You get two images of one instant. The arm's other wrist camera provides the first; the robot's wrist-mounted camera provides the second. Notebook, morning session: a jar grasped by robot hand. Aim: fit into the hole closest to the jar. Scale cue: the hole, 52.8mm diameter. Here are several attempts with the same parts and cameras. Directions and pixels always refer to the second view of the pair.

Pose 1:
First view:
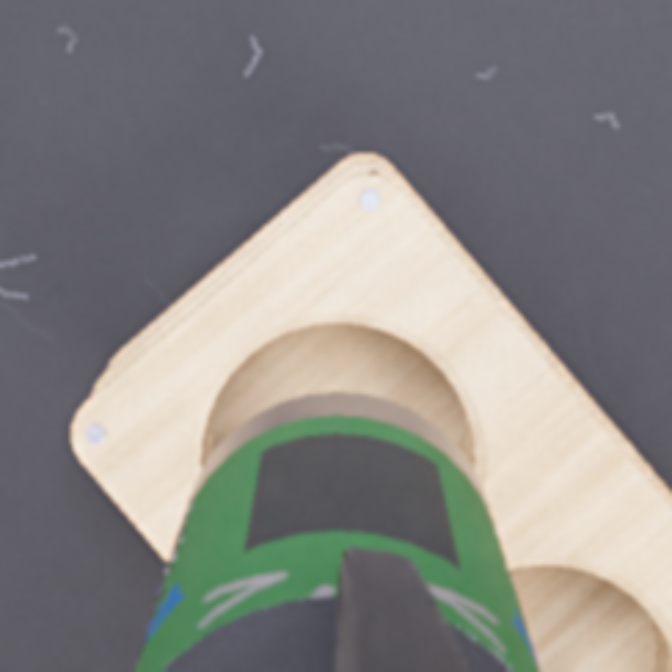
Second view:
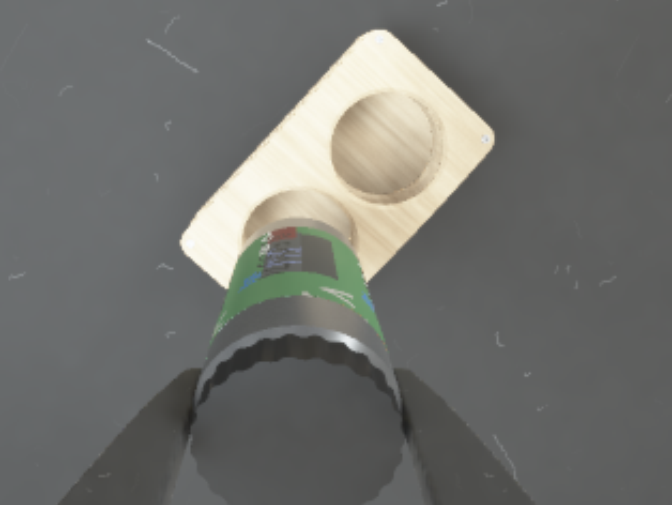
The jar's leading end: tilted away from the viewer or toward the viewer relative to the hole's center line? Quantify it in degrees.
0°
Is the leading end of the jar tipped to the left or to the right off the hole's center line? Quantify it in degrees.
0°

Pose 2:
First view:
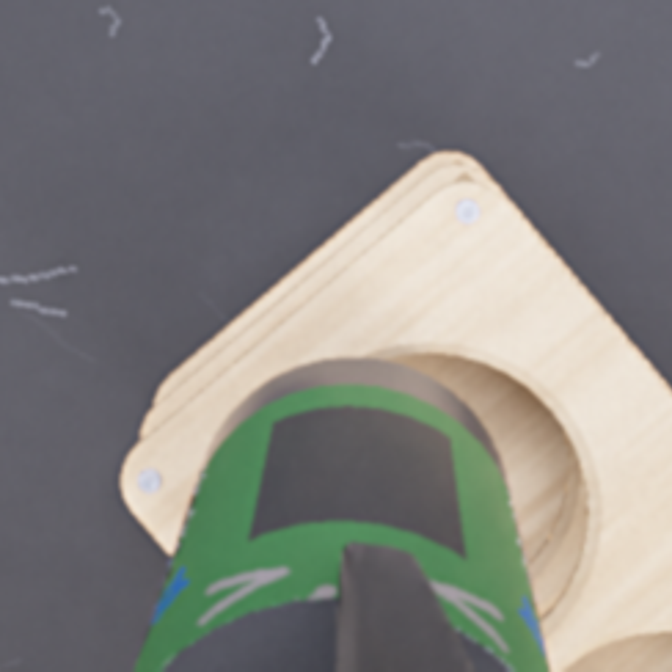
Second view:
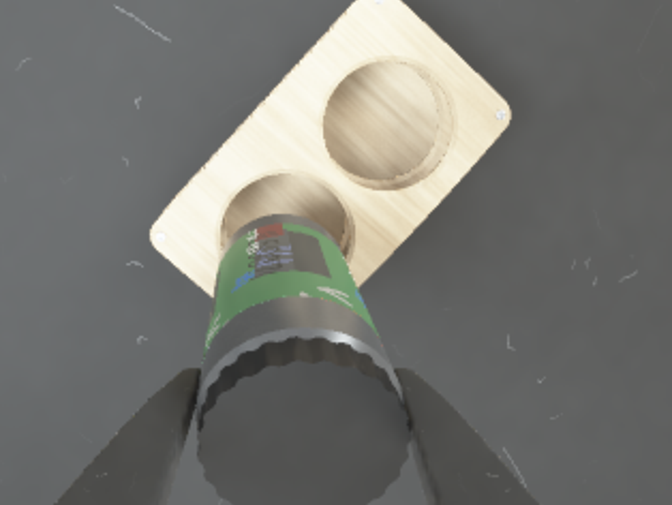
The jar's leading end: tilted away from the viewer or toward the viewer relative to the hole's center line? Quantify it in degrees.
1° toward
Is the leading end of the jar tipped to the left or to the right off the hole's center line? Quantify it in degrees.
3° left

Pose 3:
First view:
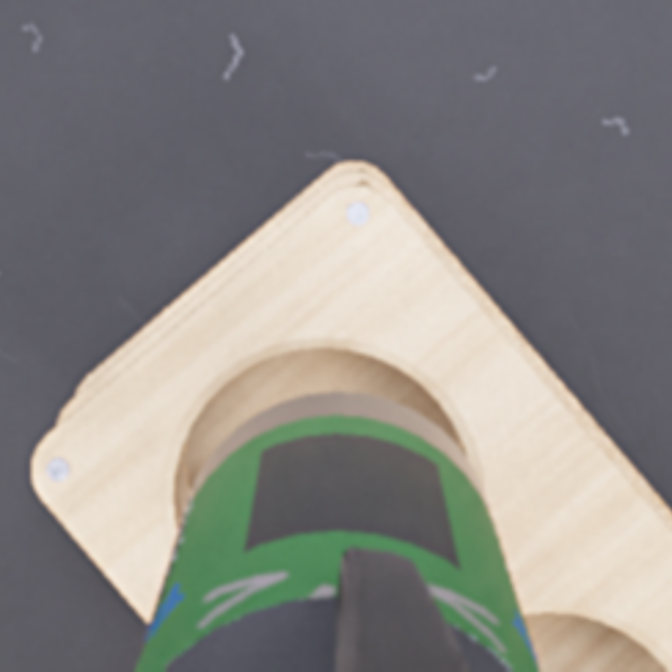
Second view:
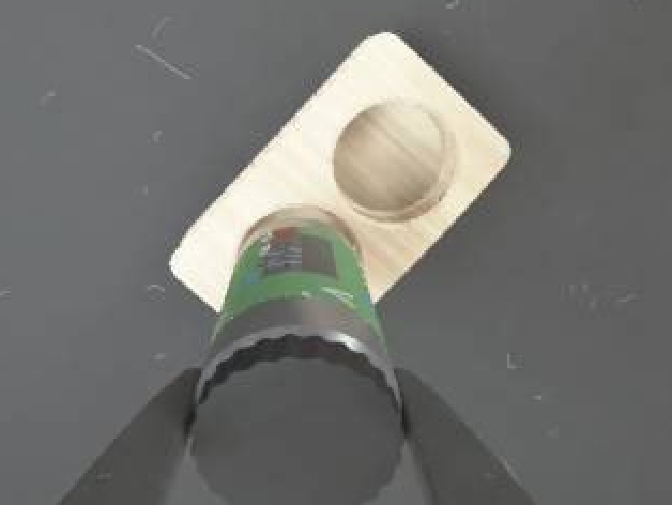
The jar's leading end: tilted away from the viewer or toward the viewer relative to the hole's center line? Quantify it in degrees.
0°
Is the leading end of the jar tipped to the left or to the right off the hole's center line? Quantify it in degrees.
0°

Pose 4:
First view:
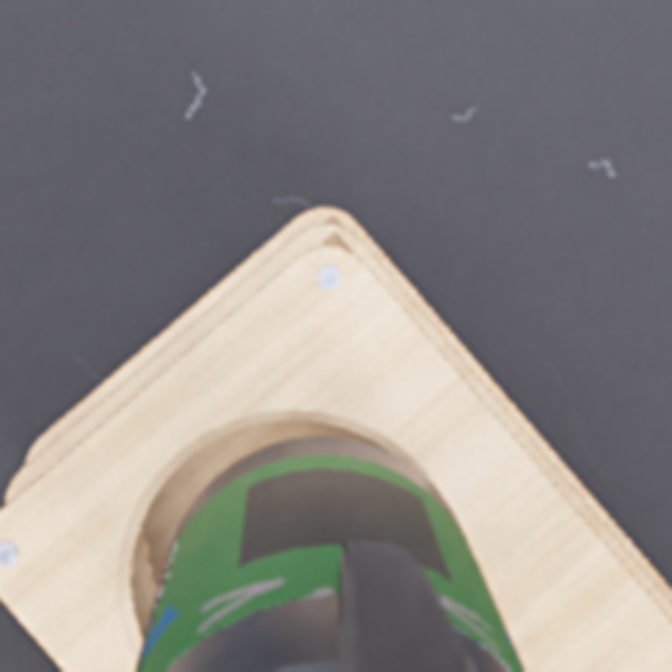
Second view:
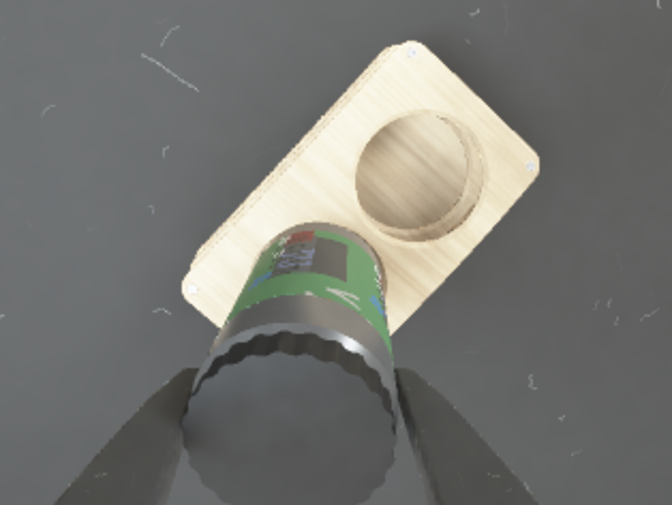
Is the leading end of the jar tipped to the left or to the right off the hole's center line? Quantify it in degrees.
6° right
